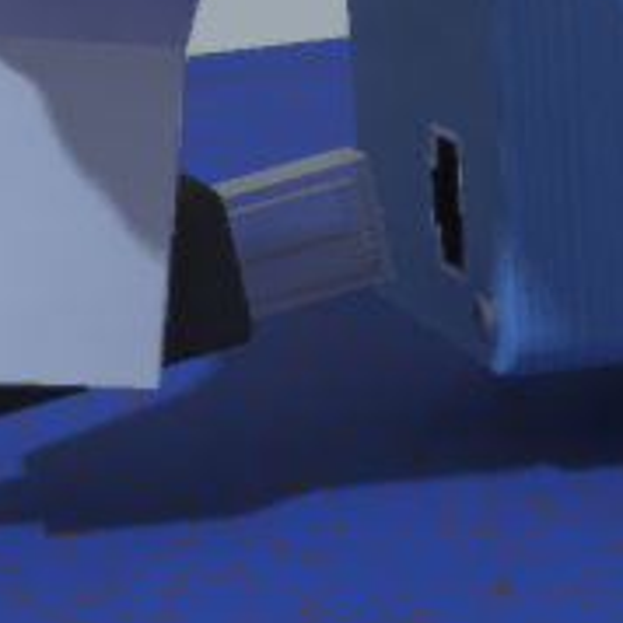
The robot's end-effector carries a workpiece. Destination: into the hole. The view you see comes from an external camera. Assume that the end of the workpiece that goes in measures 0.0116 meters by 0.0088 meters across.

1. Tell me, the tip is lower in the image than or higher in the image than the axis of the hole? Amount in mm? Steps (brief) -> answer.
Tip at (373, 210), hole at (450, 202)
Gap along the axis ≈ 7.4 mm
Pushed straight in, it lands at (450, 201)
Its miss has a component of 1.0 px toward the top of the picture
Scale that way ≈ 10.75 px/mm
Offset = 1.0 / 10.75 = 0.1 mm
Answer: higher, 0.1 mm
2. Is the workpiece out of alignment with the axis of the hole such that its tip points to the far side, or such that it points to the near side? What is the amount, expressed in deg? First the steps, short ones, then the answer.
If it were straight, the workpiece would be seen about 76° from end-on
It's seen about 75° from end-on
Its back end leans 76 - 75 = 1° to the near side, so its tip points to the far side
Answer: far side, 1°
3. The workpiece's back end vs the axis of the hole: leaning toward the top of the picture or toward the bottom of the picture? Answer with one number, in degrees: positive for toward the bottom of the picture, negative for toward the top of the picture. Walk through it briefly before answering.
Tip at (373, 210)
10 mm back along its center line: (272, 240)
If it were straight, that would be at (268, 222)
The difference has a component of 17.9 px toward the bottom of the picture
At about 10.91 px/mm, that's 17.9 / 10.91 = 1.6 mm
Its back end leans asin(1.6 / 10) = 9° that way, so its tip points toward the top of the picture
Answer: 9
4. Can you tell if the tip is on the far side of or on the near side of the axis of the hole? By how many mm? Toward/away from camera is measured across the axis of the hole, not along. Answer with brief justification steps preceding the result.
Tip at (373, 210), hole at (450, 202)
Gap along the axis ≈ 7.4 mm
Pushed straight in, it lands at (450, 201)
Its miss has a component of 0.1 px to the near side
Scale that way ≈ 2.93 px/mm
Offset = 0.1 / 2.93 = 0.0 mm
Answer: 0.0 mm
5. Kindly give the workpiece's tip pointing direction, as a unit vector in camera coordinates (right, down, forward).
[0.93, -0.29, 0.22]
